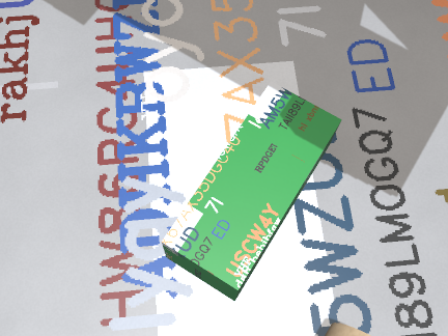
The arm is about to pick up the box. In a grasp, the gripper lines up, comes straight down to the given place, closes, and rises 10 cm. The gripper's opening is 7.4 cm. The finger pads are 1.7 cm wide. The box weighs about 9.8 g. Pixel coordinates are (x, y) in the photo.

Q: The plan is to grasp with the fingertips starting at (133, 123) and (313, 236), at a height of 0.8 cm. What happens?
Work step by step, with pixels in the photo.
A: Way in: clear.
The fingers overlap it by 1.3 cm from their tips.
Width at the pads: 2.6 cm
Once gripped, the pads press on it head-on.
Weight: about 9.8 g
Center of mass: (253, 189), 0.2 cm horizontally from the middle of where it's gripped
The pads can hold that.
Answer: It's held firmly, and lifts cleanly.
